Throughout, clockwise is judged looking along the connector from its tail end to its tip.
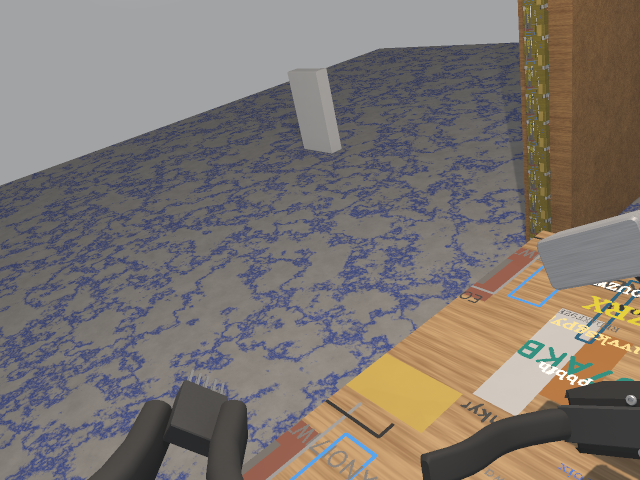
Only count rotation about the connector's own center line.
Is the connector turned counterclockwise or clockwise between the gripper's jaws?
Clockwise
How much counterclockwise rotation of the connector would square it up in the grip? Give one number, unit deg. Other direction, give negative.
29
